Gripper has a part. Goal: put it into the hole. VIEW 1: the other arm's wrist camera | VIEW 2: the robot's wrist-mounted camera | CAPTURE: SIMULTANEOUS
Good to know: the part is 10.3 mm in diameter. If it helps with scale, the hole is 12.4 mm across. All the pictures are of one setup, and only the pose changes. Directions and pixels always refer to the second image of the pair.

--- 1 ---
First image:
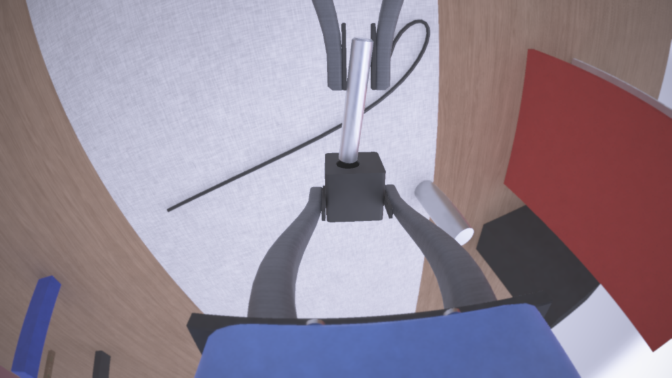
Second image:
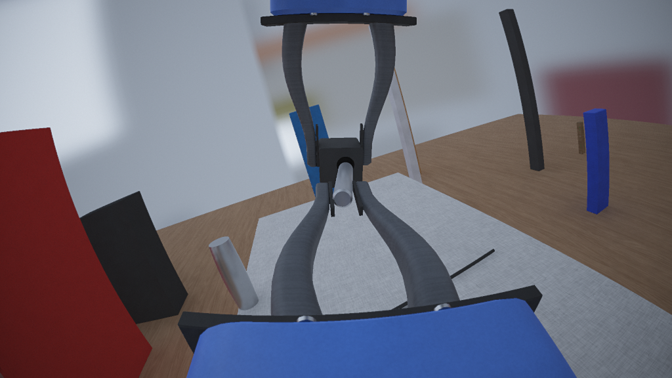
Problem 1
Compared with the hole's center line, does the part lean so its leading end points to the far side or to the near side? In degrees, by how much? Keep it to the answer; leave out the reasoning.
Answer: 8 deg to the far side
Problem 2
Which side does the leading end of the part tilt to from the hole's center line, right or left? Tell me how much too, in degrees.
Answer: 5 deg right
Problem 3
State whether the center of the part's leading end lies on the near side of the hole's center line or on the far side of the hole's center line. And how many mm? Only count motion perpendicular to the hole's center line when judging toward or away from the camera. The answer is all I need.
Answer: 2.5 mm to the far side
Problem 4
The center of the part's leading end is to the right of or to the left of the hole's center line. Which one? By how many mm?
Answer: 0.6 mm left
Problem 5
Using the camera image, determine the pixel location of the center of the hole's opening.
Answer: (345, 165)

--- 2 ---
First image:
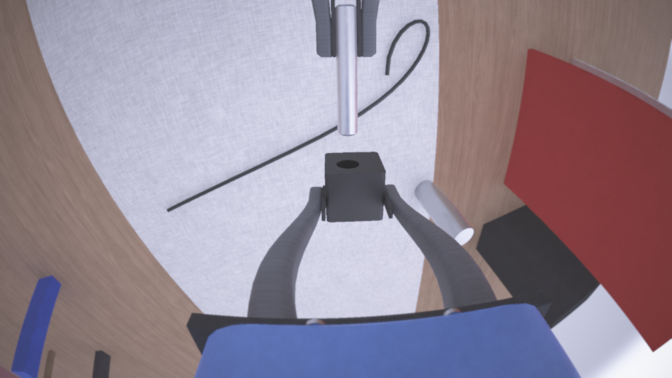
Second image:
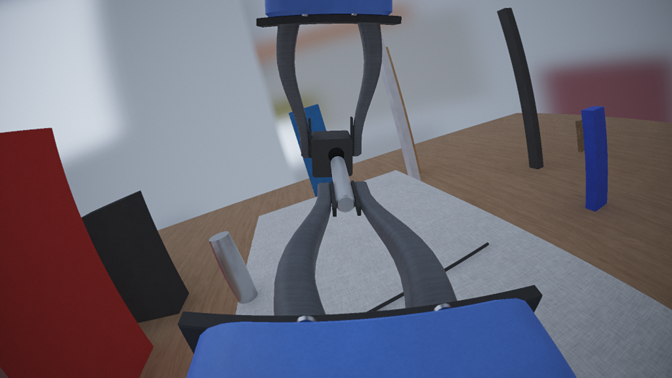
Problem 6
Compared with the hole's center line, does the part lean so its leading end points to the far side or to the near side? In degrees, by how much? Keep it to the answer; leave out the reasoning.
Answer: 0 deg
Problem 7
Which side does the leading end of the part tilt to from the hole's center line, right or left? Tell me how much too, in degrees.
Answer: 0 deg
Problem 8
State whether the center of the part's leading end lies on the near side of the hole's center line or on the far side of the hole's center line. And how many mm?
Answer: 0.0 mm
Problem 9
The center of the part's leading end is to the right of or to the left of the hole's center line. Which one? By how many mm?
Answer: 0.0 mm
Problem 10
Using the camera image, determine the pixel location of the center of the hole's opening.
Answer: (336, 155)
